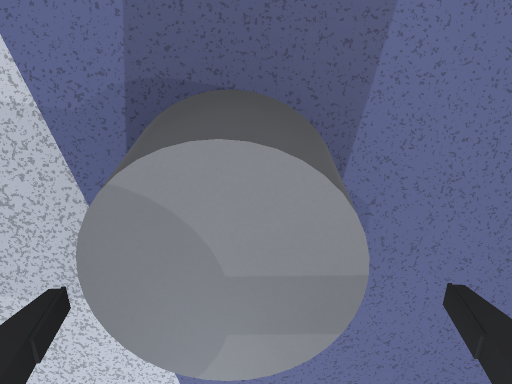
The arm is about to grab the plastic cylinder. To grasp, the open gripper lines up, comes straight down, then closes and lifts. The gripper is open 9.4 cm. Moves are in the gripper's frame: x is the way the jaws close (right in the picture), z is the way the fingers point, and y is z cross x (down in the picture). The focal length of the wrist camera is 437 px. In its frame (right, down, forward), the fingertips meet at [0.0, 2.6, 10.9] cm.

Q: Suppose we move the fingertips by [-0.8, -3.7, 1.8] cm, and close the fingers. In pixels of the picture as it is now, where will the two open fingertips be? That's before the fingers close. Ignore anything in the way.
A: [36, 134] and [411, 130]

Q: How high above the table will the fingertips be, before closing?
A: 1.7 cm

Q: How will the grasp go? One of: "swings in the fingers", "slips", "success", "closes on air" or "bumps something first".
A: slips
